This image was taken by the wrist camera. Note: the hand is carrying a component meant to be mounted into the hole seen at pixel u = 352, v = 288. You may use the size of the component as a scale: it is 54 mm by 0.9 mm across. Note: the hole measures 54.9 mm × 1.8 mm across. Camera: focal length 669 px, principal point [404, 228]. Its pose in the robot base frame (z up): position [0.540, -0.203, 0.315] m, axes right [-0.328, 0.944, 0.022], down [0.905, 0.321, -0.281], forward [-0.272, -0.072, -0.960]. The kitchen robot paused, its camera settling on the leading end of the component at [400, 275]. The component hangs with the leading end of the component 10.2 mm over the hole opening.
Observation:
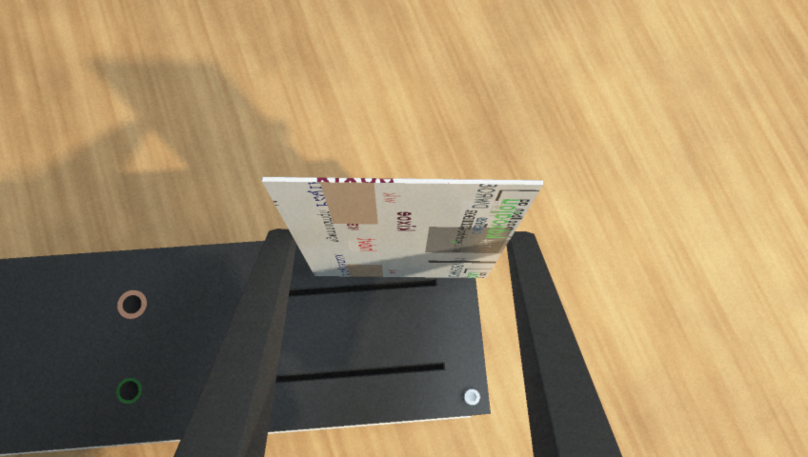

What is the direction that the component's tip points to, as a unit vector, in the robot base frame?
[0.00, 0.01, -1.00]

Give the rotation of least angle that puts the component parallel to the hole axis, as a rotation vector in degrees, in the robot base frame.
[-1, 0, 0]

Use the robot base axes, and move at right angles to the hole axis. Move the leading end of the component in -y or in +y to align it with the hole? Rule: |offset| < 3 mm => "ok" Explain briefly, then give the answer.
Move right ≈ -15.6 mm, along [-0.33, 0.94, 0.00]
Move down in the image ≈ 2.1 mm, along [0.94, 0.33, 0.00]
y: -15.6 × 0.94 + 2.1 × 0.33 = -14.0 mm
Final answer: -y

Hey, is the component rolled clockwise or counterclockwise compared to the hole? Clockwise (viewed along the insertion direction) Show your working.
Across its tip, its midline runs from [319, 274] to [481, 276]
Matched to the hole, that would run from [319, 281] to [481, 269]
So it's rolled about 5° clockwise
Final answer: clockwise

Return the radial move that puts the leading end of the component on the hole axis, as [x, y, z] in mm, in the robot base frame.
[7.1, -14.1, 0.0]

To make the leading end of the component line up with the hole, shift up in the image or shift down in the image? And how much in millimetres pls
down, 2.1 mm

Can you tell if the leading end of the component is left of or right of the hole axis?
right

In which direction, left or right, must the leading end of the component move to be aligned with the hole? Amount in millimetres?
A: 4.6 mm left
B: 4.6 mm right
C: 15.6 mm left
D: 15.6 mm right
C

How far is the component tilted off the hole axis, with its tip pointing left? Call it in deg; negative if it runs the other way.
-1
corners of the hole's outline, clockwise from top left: [270, 291], [433, 279], [434, 285], [270, 297]
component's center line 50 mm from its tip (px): [401, 232]
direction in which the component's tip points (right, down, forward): [-0.01, 0.28, 0.96]
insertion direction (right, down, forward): [-0.02, 0.28, 0.96]
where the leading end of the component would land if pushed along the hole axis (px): [400, 282]
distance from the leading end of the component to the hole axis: 15.8 mm
